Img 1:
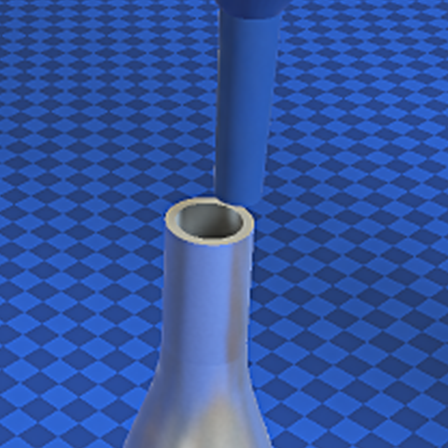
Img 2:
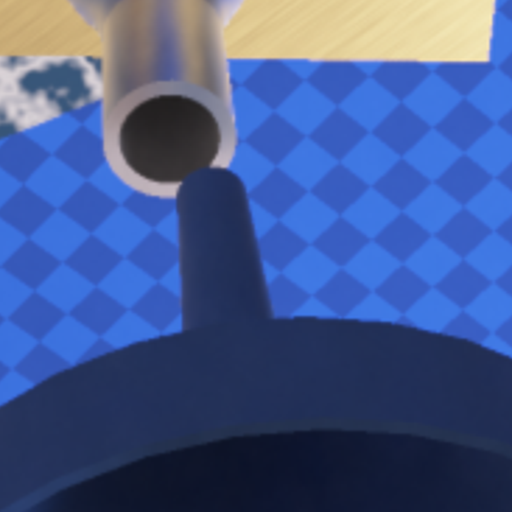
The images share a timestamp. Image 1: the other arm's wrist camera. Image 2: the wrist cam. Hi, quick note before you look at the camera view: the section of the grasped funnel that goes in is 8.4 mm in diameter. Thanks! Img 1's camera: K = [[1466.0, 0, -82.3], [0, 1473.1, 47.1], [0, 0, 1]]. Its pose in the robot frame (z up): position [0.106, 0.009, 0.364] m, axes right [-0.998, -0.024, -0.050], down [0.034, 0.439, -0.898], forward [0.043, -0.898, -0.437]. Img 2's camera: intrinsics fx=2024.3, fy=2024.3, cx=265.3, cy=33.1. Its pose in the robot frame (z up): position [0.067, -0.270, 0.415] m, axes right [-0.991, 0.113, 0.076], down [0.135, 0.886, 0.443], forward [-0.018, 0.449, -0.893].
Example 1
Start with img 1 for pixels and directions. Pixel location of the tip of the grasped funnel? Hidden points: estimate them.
[237, 194]
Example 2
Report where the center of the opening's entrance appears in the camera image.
[209, 220]
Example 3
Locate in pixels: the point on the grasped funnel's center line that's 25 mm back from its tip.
[248, 35]
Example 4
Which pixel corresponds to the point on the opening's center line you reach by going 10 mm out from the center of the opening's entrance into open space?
[212, 161]
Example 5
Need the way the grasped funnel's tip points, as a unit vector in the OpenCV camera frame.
[0.03, 0.90, 0.43]
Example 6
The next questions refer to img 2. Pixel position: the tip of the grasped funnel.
[211, 197]
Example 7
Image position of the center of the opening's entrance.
[169, 139]
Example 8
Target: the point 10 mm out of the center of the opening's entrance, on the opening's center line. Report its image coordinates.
[173, 192]
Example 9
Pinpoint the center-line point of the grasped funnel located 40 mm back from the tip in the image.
[246, 460]
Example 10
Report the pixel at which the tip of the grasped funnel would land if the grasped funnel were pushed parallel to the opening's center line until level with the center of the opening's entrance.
[208, 163]
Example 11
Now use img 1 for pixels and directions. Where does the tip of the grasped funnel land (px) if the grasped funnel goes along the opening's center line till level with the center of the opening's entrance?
[235, 232]
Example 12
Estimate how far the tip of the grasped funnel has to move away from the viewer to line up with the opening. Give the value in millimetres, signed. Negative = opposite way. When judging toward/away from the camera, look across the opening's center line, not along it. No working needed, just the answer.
2.5
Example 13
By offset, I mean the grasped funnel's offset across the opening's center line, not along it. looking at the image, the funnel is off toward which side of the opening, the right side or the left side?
the right side
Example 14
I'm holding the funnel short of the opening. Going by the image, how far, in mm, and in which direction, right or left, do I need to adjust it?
3.9 mm, left
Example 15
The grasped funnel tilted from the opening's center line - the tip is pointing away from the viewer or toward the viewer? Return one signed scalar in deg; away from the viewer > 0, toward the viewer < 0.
-1
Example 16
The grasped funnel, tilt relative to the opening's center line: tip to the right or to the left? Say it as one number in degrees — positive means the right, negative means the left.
-1
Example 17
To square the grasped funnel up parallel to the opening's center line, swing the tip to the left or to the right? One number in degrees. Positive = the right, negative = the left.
1
